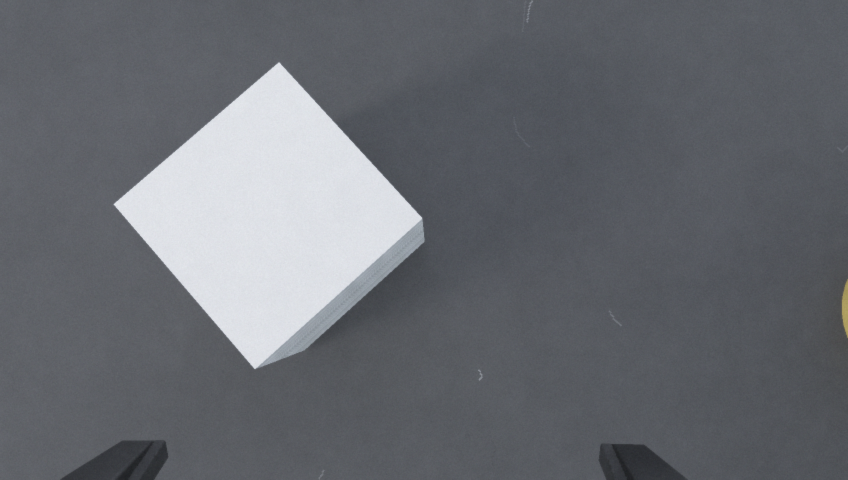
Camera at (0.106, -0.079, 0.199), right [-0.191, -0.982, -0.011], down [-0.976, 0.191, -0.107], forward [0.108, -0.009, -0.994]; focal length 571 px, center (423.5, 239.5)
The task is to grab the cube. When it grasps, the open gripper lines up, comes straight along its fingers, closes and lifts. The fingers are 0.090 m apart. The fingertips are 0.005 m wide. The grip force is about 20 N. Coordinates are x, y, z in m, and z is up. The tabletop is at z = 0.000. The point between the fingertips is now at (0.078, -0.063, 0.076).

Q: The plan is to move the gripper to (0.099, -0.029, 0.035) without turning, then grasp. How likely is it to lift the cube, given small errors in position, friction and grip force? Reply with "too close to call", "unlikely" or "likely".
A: unlikely
